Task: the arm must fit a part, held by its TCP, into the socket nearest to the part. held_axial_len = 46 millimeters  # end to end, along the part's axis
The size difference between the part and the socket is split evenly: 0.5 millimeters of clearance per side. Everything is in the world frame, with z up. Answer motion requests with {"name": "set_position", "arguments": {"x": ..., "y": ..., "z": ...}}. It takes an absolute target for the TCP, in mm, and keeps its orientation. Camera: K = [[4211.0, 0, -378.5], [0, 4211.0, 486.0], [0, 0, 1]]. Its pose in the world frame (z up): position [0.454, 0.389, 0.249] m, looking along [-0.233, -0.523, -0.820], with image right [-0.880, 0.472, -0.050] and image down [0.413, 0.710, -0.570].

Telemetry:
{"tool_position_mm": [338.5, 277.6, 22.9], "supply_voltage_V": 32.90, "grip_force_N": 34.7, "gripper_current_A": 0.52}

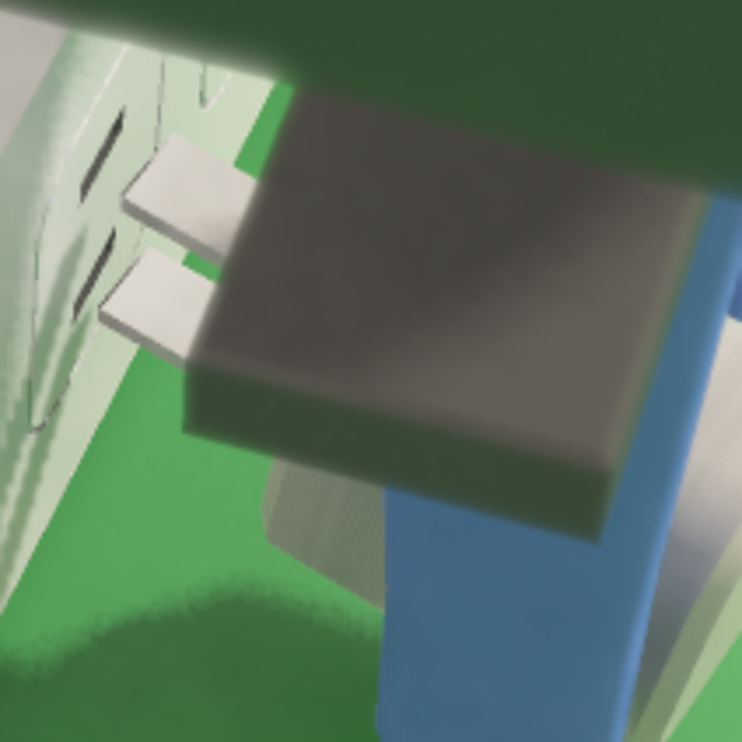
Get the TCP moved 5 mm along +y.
{"name": "set_position", "arguments": {"x": 338.5, "y": 282.6, "z": 22.9}}

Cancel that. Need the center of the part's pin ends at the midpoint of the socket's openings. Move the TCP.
{"name": "set_position", "arguments": {"x": 339.9, "y": 275.7, "z": 22.7}}
